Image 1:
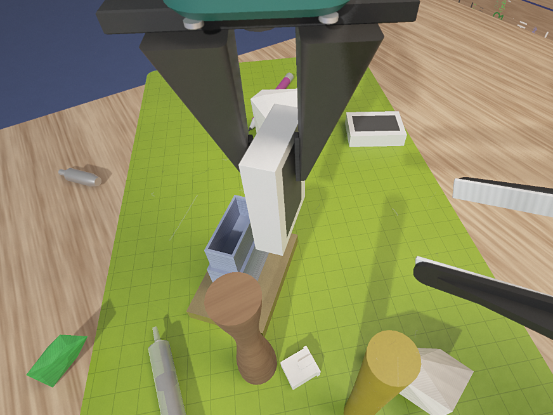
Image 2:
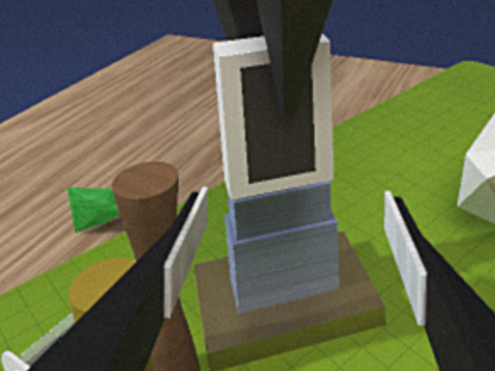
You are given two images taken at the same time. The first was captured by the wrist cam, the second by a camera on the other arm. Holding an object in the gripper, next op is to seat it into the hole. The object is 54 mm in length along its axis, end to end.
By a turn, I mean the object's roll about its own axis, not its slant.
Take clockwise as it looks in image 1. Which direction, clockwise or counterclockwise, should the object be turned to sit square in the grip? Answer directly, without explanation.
counterclockwise
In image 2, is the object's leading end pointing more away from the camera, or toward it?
away
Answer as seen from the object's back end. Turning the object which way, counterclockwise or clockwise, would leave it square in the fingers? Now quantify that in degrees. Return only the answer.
21° counterclockwise
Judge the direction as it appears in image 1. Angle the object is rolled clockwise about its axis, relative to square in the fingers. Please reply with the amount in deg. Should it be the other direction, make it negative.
21
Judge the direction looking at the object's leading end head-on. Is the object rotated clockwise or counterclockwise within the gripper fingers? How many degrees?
21° counterclockwise
